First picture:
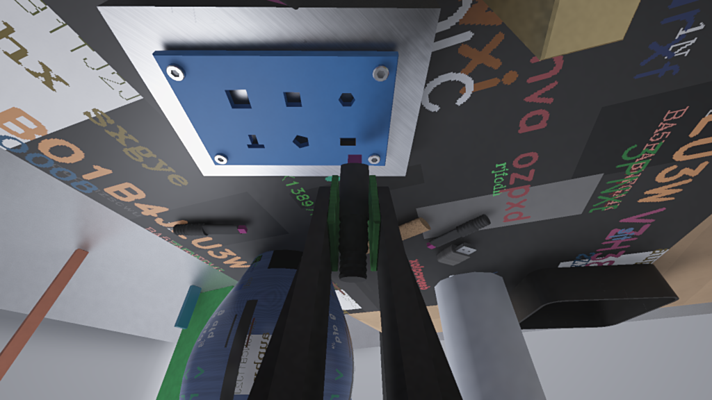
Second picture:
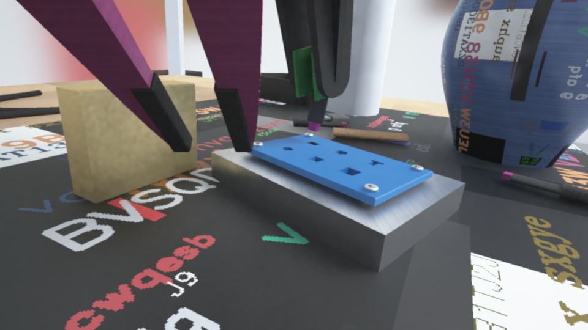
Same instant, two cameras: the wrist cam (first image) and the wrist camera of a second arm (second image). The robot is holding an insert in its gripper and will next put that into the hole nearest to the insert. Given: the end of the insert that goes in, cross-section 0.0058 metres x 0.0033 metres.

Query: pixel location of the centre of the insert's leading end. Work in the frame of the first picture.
[354, 156]
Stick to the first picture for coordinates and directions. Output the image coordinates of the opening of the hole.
[347, 141]
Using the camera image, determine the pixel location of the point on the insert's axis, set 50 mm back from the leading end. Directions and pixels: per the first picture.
[352, 277]
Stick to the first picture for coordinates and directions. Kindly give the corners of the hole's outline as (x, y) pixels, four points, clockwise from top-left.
[340, 138], [355, 138], [355, 145], [340, 145]
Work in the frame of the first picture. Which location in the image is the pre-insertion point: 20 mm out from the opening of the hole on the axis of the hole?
[347, 176]
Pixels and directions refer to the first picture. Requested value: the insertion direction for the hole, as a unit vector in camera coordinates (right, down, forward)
[0.00, -0.78, 0.63]
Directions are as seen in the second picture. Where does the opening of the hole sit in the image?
[313, 143]
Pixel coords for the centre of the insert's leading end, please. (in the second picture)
[313, 130]
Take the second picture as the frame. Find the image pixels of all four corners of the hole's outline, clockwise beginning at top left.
[306, 142], [311, 141], [319, 144], [314, 145]
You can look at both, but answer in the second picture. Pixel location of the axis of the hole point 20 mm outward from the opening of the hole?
[316, 107]
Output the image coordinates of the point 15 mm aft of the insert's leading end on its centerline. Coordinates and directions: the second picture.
[318, 104]
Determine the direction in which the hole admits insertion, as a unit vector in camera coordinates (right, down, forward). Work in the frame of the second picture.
[-0.07, 0.94, 0.33]
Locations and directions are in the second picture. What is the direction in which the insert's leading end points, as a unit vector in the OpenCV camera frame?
[-0.17, 0.95, 0.25]
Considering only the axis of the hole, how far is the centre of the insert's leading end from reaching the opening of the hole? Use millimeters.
6 mm
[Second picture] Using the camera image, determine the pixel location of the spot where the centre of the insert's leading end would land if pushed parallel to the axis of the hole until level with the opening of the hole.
[312, 141]
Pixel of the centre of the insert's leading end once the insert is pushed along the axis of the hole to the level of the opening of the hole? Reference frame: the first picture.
[354, 146]
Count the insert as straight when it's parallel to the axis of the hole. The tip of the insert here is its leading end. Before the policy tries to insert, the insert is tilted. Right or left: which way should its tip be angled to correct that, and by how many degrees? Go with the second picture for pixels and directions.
Right, 5 degrees
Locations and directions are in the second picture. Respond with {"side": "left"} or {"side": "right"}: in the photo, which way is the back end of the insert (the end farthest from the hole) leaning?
{"side": "right"}
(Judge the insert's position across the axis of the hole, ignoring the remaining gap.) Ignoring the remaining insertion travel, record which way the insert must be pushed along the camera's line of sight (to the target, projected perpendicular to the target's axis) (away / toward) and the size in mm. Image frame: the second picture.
Toward, 4 mm
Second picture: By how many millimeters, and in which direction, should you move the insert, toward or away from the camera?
4 mm toward the camera
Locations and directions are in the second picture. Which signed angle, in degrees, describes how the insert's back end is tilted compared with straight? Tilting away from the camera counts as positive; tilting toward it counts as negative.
+5°
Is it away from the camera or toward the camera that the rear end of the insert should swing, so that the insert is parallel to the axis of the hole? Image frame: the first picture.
toward
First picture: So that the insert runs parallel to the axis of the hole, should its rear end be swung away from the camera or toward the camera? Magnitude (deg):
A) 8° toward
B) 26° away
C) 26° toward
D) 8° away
A
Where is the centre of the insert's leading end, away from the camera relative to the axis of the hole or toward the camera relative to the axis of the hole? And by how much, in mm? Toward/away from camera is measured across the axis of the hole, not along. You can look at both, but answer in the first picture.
away, 3 mm
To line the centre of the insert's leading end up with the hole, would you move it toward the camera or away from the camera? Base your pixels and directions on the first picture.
toward
